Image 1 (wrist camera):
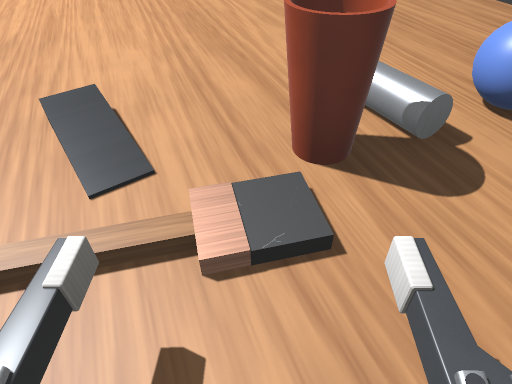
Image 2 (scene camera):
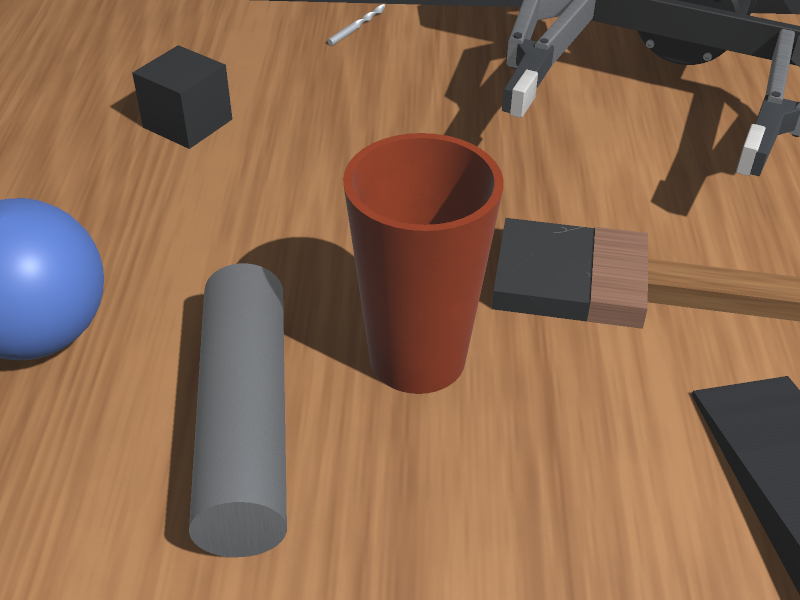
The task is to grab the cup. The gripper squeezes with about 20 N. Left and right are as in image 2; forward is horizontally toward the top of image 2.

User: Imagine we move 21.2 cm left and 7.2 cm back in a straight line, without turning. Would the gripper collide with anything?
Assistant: Yes
